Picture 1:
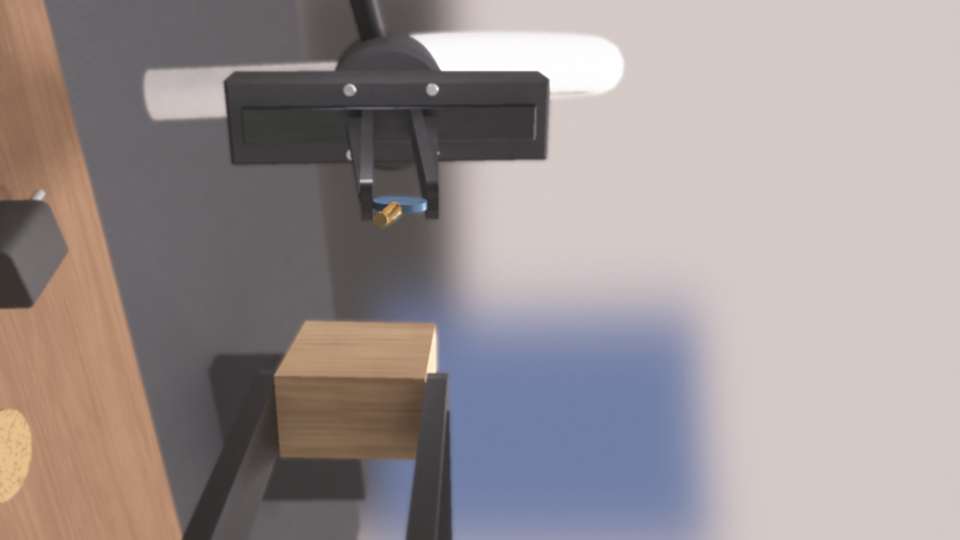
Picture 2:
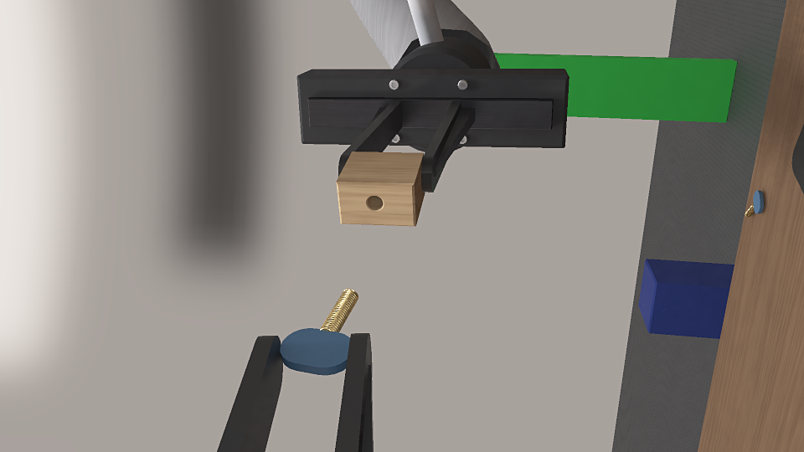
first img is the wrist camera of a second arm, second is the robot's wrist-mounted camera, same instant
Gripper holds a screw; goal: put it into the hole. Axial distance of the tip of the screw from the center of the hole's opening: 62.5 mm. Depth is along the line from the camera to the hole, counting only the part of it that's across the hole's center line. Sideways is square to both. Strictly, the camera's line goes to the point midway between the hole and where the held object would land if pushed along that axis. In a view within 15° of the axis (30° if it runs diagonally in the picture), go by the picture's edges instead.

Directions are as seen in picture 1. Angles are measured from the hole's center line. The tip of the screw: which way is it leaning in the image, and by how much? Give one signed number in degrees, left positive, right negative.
8.8°
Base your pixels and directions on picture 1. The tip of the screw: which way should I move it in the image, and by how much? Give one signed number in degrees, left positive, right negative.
-8.8°
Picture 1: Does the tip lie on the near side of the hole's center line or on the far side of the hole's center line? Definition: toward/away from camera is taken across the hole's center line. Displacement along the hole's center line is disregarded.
near side
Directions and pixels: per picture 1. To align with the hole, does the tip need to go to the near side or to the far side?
far side
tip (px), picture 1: [380, 220]
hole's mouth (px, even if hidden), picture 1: [373, 354]
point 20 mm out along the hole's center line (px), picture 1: [386, 315]
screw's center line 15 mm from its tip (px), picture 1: [395, 207]
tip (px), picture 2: [350, 295]
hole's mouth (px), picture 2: [374, 203]
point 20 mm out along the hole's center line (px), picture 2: [362, 235]
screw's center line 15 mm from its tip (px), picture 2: [325, 337]
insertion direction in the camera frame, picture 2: [0.15, -0.49, 0.86]
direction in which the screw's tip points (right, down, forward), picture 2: [0.30, -0.51, 0.81]
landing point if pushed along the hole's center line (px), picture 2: [394, 176]
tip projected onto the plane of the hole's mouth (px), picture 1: [336, 308]
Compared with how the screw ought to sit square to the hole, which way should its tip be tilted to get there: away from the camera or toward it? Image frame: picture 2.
Away from the camera
